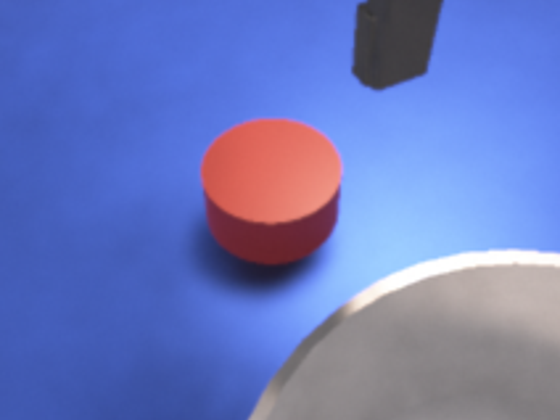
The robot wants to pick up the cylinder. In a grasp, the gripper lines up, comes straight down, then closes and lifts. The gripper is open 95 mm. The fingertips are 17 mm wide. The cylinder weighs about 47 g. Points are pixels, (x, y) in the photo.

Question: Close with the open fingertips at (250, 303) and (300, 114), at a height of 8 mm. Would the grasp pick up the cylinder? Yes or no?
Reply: Yes
